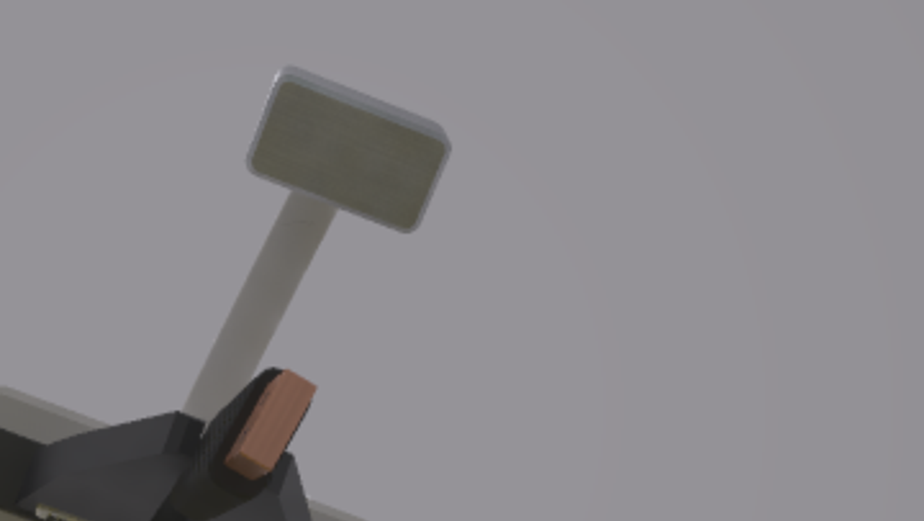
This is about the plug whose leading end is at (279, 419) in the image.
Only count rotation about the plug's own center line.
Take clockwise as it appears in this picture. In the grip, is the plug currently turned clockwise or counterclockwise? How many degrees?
clockwise, 10°

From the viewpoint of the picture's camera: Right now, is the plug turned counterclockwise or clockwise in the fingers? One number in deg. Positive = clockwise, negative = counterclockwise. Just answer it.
+10
